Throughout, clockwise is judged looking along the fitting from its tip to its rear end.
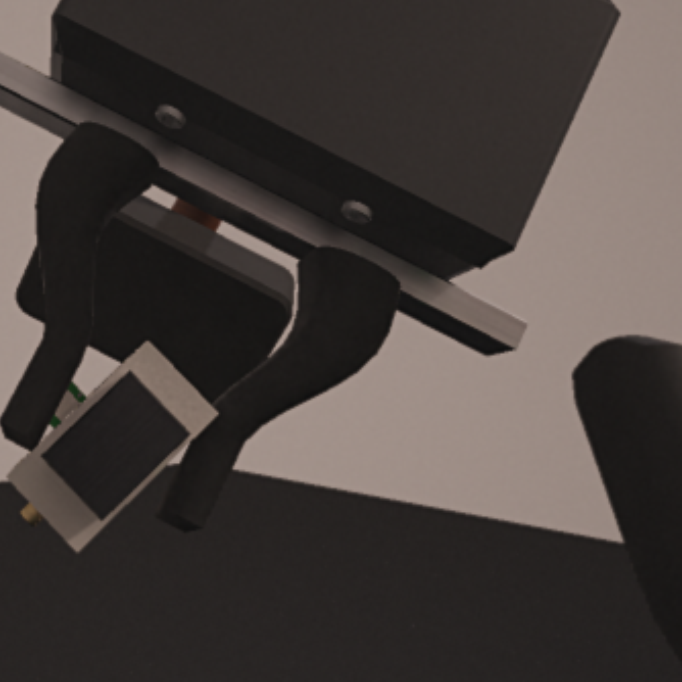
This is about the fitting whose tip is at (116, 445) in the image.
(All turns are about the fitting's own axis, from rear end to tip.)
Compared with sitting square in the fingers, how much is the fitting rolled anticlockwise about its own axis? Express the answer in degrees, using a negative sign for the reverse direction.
-19
